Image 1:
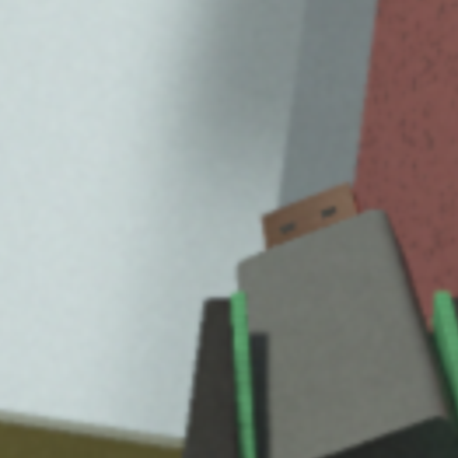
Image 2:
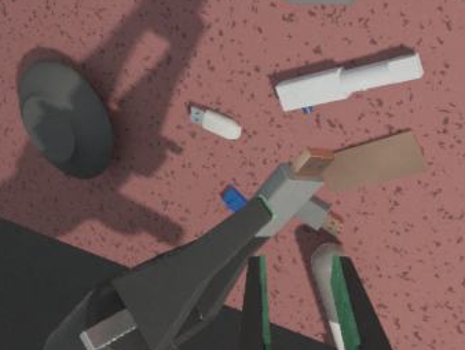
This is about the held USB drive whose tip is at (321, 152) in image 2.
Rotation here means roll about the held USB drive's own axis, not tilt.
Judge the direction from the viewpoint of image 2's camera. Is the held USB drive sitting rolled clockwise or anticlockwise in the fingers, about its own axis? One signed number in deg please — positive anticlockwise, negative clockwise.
-23

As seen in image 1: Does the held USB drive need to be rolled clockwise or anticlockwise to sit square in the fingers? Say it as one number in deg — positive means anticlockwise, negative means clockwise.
-23

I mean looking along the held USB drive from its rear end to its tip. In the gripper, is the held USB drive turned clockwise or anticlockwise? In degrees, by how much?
23 deg anticlockwise

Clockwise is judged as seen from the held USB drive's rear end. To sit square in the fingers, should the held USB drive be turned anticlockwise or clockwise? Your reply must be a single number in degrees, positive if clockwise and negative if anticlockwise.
23
